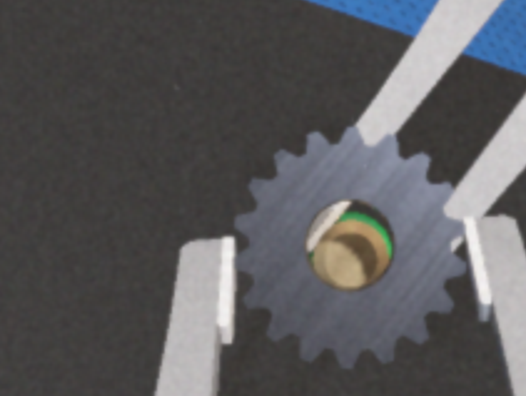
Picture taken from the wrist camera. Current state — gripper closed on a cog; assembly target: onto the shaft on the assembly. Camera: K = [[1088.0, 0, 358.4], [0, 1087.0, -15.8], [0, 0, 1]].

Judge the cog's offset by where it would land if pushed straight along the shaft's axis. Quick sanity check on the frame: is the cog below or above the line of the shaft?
Above
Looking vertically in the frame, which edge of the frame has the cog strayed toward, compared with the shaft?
The top edge
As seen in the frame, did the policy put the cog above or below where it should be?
Above
